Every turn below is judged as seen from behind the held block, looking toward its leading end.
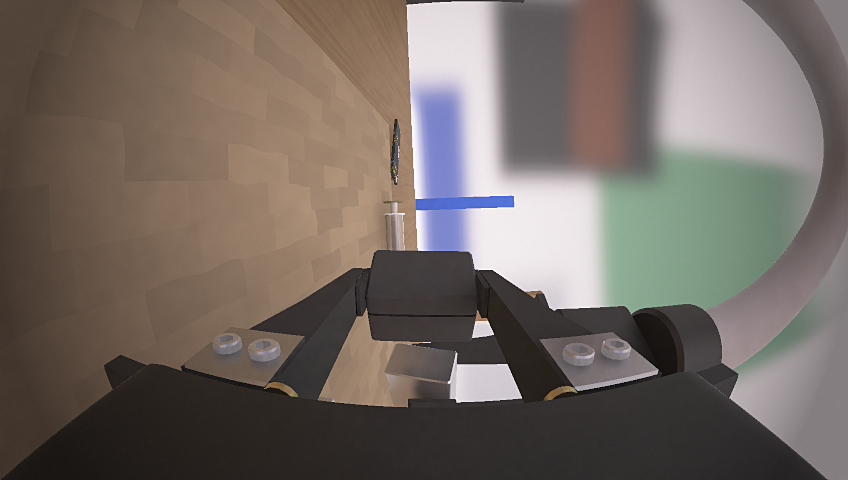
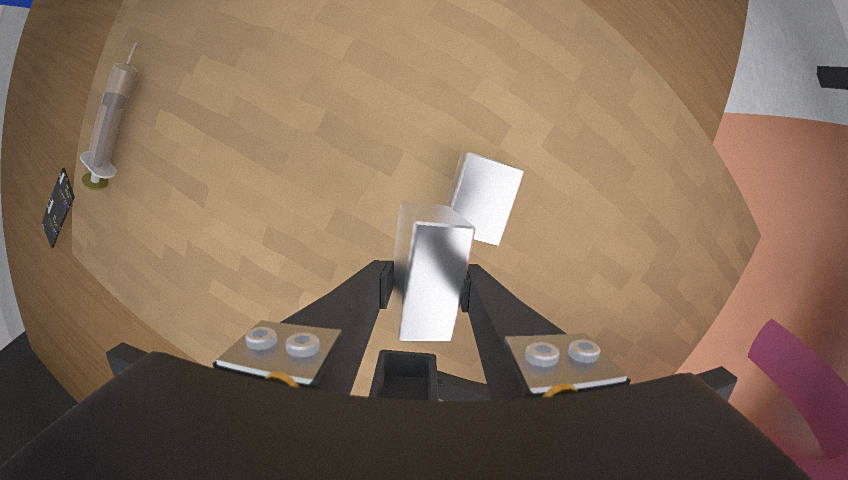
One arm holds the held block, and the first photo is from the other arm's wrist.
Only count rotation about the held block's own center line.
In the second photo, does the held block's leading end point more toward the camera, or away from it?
Away
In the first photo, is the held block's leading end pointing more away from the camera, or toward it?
Toward
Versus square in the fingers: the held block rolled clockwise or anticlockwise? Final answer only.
Anticlockwise
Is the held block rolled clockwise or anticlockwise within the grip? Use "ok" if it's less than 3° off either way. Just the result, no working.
Anticlockwise
